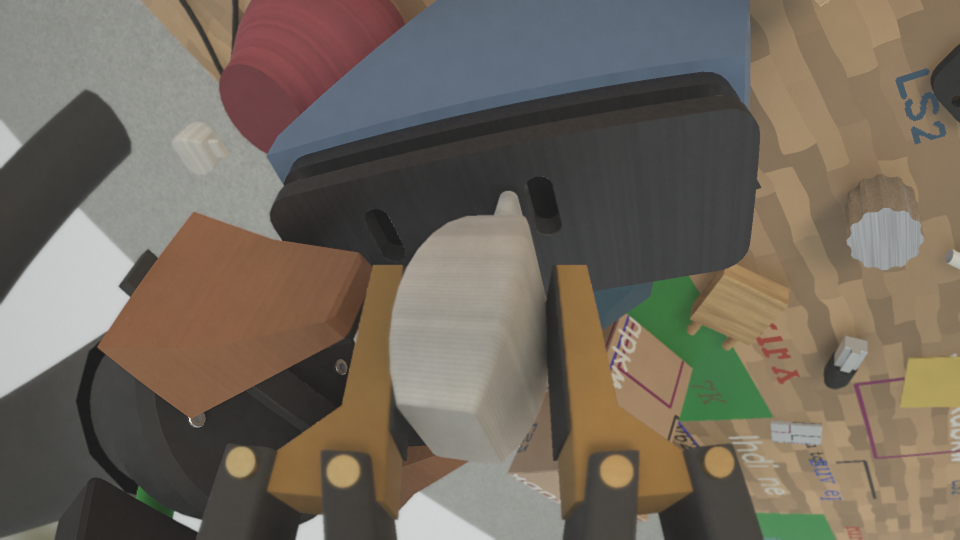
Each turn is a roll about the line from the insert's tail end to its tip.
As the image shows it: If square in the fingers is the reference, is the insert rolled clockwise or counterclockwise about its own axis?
Counterclockwise
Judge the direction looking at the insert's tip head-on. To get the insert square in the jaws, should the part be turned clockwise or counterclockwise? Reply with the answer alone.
Counterclockwise
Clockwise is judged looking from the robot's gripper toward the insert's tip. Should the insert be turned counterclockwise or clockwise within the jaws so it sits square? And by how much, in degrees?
Clockwise, 14°
